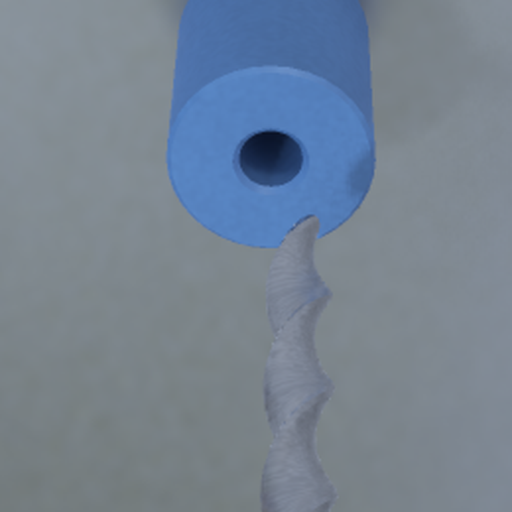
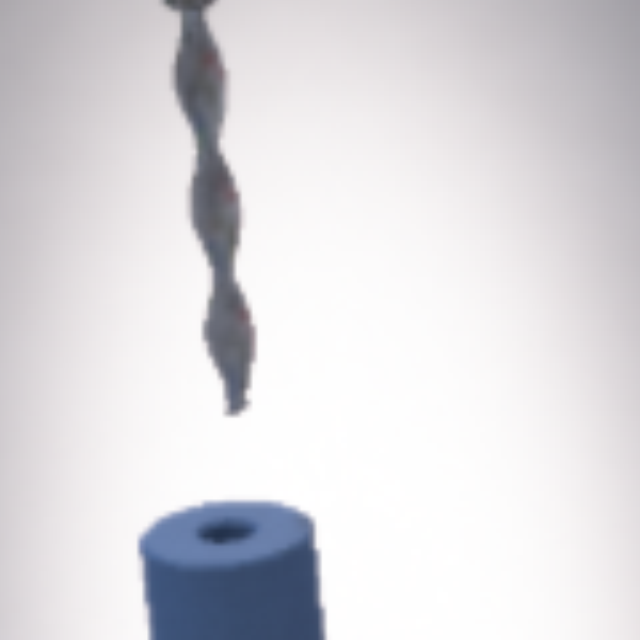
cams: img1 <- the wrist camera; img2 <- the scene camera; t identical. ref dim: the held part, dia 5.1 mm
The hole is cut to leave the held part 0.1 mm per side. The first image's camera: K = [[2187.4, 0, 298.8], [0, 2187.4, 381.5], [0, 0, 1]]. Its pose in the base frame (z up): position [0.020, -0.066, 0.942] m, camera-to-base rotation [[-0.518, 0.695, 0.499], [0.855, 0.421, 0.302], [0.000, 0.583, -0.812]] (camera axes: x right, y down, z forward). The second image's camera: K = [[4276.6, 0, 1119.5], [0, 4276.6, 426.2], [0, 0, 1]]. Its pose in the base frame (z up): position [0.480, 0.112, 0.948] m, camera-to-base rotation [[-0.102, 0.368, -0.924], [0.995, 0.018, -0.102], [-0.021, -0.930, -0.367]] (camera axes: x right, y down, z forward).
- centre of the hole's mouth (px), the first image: [271, 162]
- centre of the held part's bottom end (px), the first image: [299, 240]
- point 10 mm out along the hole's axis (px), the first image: [269, 225]
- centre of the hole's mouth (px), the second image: [227, 530]
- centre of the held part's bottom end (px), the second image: [238, 408]
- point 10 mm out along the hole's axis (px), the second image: [217, 437]
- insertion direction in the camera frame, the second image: [0.02, 0.93, 0.37]
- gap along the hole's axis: 12.5 mm
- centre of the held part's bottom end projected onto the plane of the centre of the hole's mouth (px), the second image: [250, 525]
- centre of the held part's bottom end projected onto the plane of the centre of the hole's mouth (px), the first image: [299, 160]

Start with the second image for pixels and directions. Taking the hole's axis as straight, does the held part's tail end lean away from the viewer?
yes

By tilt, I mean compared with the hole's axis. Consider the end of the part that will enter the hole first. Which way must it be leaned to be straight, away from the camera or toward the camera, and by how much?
Away from the camera, 3°

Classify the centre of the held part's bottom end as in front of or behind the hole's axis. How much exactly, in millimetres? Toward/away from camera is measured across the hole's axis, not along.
behind, 0.7 mm

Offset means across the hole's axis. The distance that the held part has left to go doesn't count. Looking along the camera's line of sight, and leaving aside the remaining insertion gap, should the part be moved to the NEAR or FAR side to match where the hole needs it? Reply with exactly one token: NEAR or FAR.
NEAR

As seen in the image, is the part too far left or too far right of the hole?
Too far right

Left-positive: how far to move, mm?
2.3 mm

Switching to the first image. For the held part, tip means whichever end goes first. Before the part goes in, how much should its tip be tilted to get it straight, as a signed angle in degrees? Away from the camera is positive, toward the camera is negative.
-3°

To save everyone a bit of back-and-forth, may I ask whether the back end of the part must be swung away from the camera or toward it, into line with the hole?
Away
